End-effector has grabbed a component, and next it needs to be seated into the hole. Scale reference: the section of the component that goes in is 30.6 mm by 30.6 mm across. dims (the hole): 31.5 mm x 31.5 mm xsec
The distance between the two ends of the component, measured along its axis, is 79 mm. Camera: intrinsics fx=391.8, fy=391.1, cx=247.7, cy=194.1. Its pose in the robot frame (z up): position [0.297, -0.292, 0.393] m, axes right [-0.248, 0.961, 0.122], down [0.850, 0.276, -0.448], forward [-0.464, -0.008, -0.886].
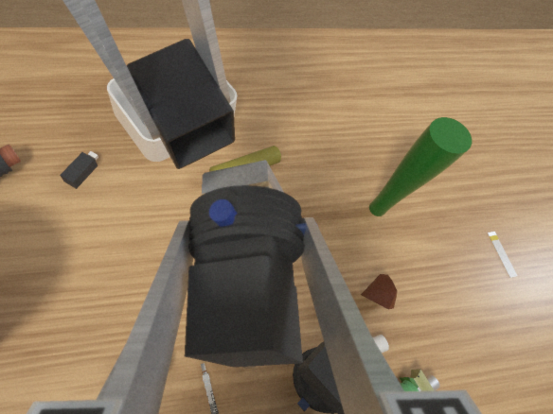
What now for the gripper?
Tilt the component's back end 25.1 deg right and 16.3 deg to the far side, pivoting on its tip. Twist it 16.7 deg clockwise, as seen from its back end. Shift the component 7.7 mm left and 1.5 mm to the near side. Then guide it straight in.
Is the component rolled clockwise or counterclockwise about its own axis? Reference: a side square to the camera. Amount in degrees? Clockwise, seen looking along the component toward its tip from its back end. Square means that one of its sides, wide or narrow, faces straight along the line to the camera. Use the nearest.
Counterclockwise, 18.7 deg
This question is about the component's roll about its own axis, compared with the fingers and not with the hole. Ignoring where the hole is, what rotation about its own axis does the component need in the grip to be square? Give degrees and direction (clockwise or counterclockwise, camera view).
18.6° clockwise
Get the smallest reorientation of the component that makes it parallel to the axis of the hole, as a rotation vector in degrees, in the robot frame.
[-3, 6, 29]
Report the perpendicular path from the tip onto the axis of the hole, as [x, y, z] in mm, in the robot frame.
[5.4, -5.6, -1.0]
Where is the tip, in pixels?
[245, 181]
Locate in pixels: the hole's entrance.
[203, 142]
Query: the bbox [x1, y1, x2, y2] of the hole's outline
[168, 112, 232, 168]
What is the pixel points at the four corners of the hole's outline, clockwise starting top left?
[168, 142], [231, 112], [232, 141], [179, 168]
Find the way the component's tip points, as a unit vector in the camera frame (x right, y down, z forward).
[-0.02, -0.88, 0.48]
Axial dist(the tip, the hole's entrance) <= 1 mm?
No
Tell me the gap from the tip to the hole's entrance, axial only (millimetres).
27.9 mm
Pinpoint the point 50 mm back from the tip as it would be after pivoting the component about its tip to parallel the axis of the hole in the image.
[299, 275]
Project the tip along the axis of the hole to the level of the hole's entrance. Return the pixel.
[218, 135]
